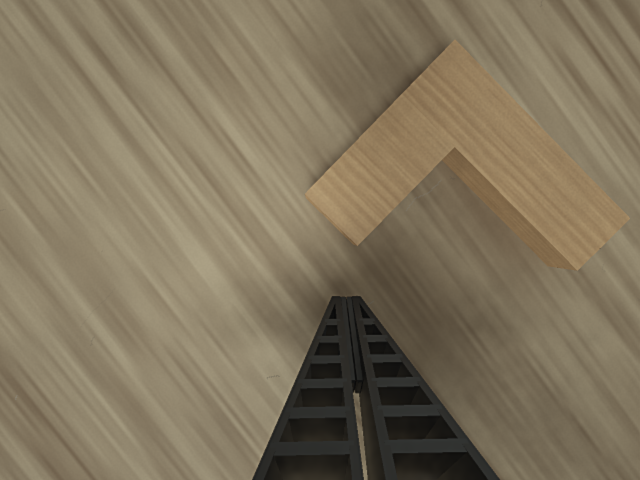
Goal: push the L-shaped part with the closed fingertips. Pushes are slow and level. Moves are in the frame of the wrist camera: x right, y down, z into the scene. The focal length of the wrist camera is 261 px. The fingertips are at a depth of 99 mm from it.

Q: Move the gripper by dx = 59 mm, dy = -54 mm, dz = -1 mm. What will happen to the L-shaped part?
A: It slides, and turns counterclockwise by about 15° (seen from above).
